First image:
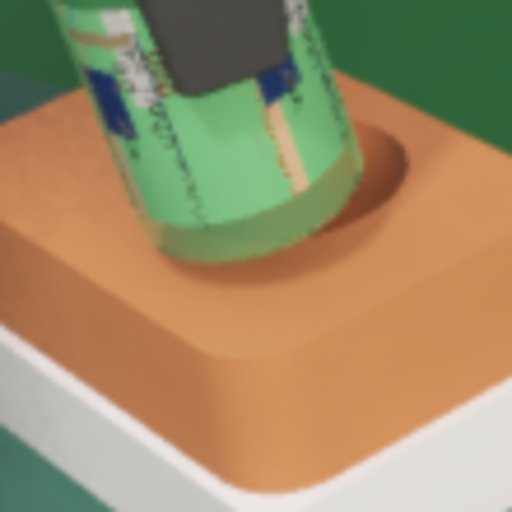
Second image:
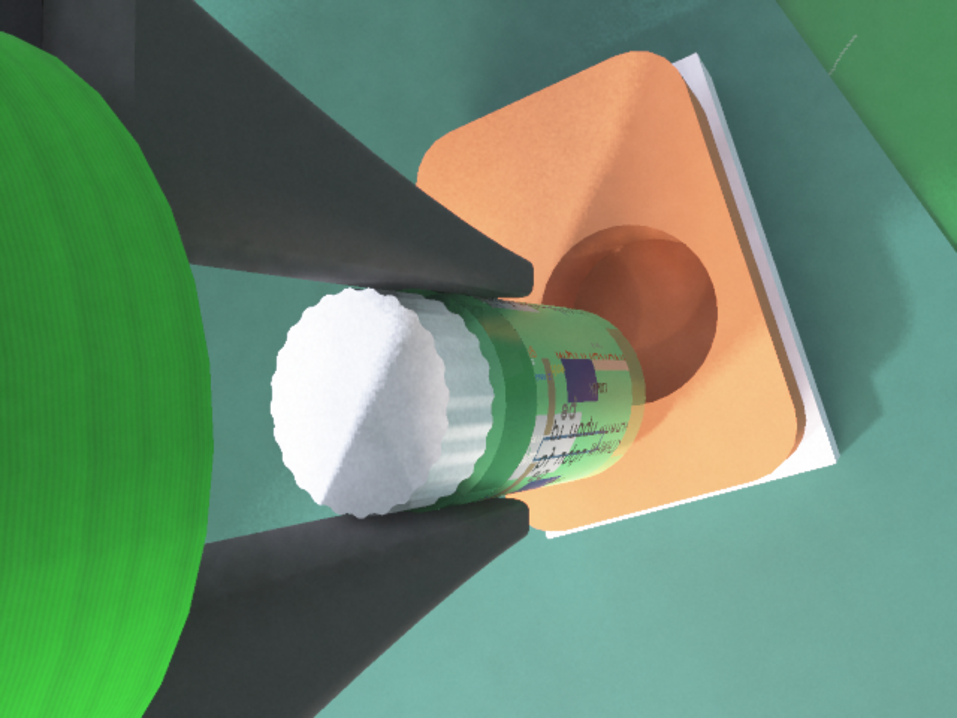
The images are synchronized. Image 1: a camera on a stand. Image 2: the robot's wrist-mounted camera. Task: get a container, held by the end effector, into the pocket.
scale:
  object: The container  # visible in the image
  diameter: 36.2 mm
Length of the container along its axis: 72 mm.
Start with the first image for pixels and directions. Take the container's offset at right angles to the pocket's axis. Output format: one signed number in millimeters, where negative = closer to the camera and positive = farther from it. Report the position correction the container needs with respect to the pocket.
19

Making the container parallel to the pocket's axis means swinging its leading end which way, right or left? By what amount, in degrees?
Left, 9°

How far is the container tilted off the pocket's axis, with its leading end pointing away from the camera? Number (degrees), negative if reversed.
2

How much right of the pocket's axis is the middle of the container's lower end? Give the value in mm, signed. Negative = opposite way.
-6

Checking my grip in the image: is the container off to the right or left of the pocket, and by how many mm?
Left, 6 mm
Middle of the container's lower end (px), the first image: x=254, y=200
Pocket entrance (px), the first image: x=288, y=177
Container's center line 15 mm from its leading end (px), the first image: x=225, y=122
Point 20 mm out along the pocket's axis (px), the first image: x=269, y=70
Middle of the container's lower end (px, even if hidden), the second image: x=569, y=393
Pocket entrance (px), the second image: x=625, y=315
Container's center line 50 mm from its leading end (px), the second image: x=436, y=399
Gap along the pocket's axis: 8 mm
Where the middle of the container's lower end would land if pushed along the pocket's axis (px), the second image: x=580, y=393
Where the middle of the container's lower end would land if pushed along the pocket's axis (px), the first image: x=262, y=242
